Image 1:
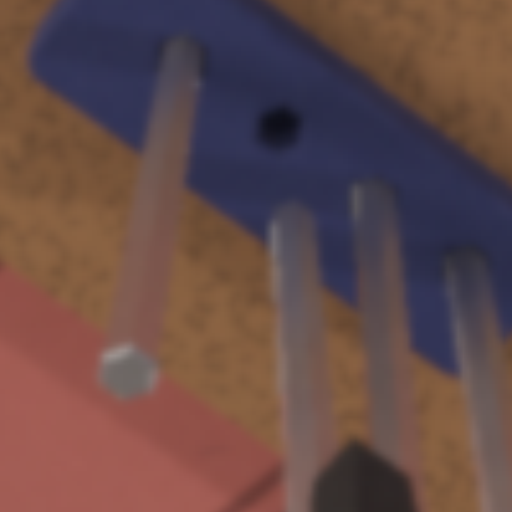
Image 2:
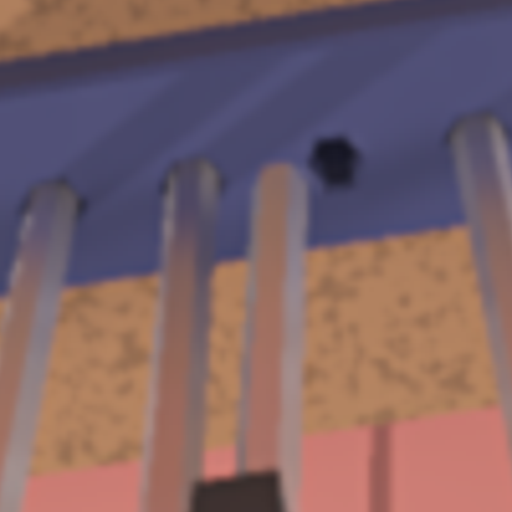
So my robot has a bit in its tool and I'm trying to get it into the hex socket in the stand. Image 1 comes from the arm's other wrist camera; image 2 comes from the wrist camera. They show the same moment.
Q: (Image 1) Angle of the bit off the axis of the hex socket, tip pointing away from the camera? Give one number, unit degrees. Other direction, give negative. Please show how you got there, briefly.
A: If it were straight, the bit would be seen about 22° from end-on
It's seen about 22° from end-on
Its tail end leans 22 - 22 = 0°
So: 0

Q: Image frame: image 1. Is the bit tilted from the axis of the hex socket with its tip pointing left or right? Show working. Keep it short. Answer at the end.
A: Tip at (291, 220)
50 mm back along its center line: (311, 459)
If it were straight, that would be at (288, 461)
The difference has a component of 22.8 px right
At about 12.74 px/mm, that's 22.8 / 12.74 = 1.8 mm
Its tail end leans asin(1.8 / 50) = 2° that way, so its tip points left
So: Left

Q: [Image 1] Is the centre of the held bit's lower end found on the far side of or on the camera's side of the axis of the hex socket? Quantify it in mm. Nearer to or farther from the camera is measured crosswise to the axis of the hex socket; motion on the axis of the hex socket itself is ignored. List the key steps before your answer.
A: Image 1: tip at (291, 220), hex socket at (279, 131)
Image 2: tip at (280, 184), hex socket at (334, 163)
Let g be the gap along the axis, d the offset away from image 1's camera, and s the offset to the right in image 1
s ≈ 1.5 mm
In image 1 it looks 8.9 mm out along the axis: 0.34 g + 0.94 d - 0.01 s = 8.9
In image 2 it looks 1.5 mm out along the axis: 0.37 g - 0.69 d + 0.63 s = 1.5
Solving: g = 11.5 mm, d = 5.3 mm
So: Far side, 5.3 mm
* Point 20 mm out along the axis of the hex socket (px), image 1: (277, 202)
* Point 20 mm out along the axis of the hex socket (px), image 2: (340, 254)
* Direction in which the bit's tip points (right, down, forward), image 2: [0.03, -0.41, 0.91]
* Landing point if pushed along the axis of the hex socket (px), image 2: (279, 135)
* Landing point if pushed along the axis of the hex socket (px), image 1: (292, 178)
